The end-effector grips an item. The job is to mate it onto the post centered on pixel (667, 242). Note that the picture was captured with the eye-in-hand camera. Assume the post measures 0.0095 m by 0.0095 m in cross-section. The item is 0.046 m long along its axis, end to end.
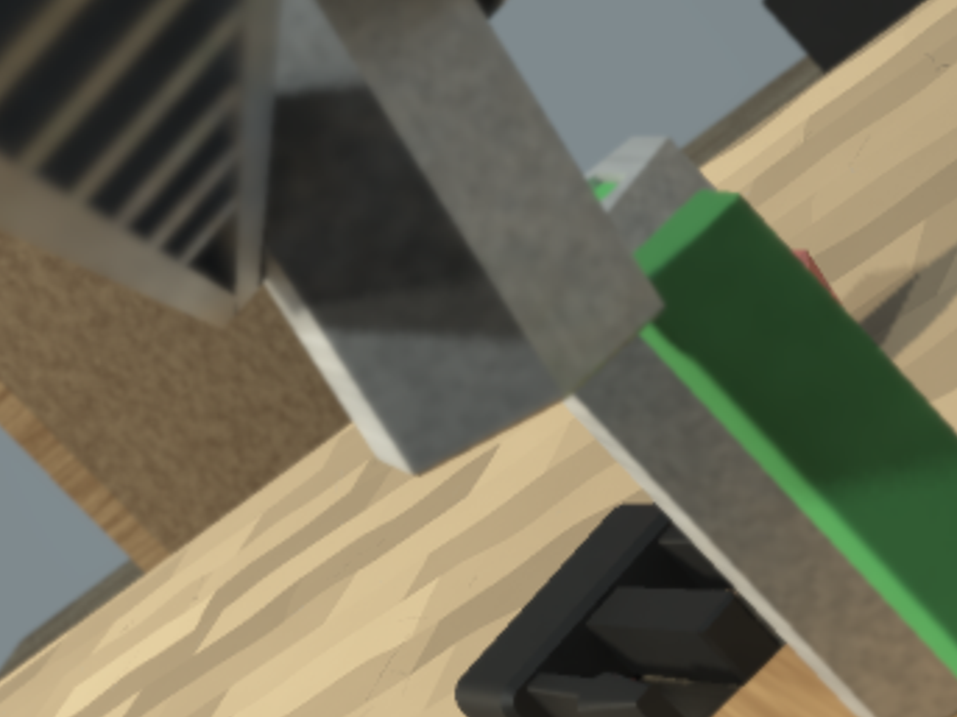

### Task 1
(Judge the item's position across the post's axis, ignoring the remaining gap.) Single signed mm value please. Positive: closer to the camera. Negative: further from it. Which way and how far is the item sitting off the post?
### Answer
10.6
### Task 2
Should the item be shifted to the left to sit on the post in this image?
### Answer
No
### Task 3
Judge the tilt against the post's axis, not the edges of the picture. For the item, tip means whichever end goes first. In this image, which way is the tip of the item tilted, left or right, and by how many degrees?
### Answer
Left, 11 degrees
